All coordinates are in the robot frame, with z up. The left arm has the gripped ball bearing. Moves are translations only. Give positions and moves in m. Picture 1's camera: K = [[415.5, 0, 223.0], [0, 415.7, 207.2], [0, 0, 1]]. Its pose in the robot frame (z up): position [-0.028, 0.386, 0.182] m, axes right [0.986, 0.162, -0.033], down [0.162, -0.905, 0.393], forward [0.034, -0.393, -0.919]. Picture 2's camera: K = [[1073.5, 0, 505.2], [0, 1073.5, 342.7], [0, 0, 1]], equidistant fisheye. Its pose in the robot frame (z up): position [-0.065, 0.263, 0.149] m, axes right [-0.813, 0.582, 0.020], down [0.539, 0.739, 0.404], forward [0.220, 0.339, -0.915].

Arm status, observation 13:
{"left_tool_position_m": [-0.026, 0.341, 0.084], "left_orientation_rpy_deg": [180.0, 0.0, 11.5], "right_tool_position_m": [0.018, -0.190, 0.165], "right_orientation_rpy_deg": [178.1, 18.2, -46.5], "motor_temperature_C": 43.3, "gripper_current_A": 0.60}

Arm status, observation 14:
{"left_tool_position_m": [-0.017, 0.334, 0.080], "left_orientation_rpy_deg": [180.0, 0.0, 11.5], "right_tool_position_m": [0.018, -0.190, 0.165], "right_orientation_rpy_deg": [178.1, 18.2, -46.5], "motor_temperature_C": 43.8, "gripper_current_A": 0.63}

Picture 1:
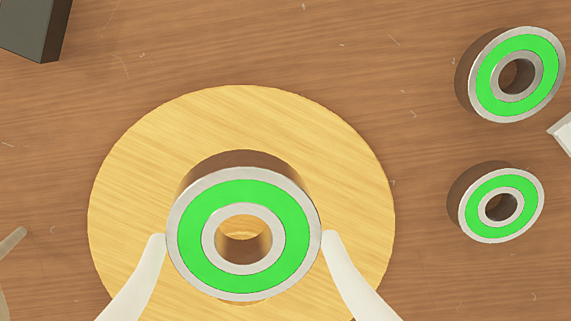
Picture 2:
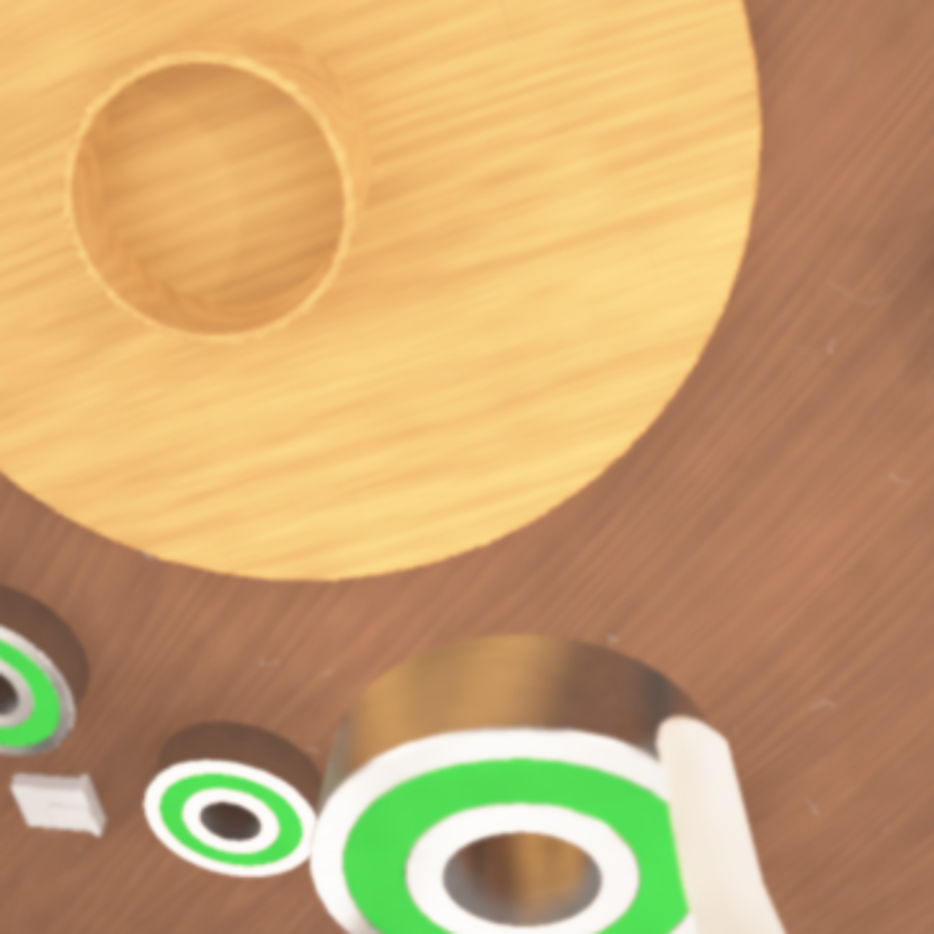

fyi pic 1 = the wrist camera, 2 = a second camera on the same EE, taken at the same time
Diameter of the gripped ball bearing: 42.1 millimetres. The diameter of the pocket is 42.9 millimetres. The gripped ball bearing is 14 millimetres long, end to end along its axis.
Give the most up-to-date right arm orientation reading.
[178.1, 18.2, -46.5]
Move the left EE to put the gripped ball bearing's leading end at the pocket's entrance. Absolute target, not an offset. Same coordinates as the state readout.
[-0.005, 0.272, 0.009]
